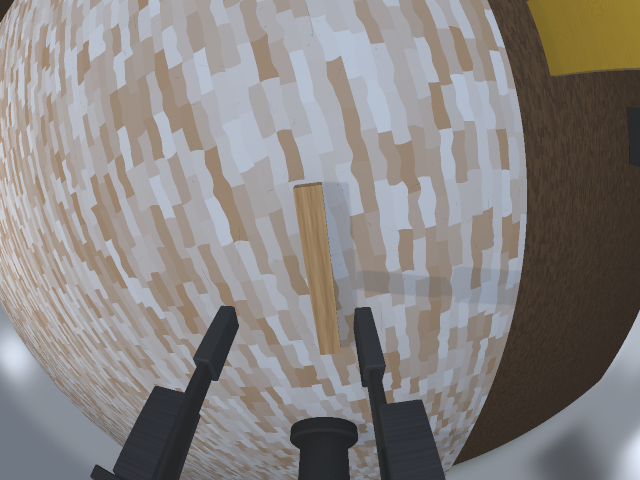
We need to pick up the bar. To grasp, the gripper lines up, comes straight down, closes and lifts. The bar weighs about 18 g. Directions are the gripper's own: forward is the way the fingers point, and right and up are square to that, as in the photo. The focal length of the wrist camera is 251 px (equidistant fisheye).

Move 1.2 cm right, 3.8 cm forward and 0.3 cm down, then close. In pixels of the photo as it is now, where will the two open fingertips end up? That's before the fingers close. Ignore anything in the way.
(271, 284) and (365, 283)

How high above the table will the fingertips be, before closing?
2.0 cm

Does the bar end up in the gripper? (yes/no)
no

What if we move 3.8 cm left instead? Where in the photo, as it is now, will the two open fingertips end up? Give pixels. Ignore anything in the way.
(177, 311) and (280, 318)

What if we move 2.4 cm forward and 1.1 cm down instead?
(250, 307) and (348, 307)

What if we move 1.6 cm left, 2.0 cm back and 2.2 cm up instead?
(183, 303) and (321, 309)

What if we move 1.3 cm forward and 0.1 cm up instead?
(243, 301) and (351, 302)

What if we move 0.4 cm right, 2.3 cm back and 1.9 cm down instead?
(241, 373) and (365, 375)

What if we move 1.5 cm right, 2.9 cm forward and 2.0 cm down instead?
(277, 314) and (370, 313)
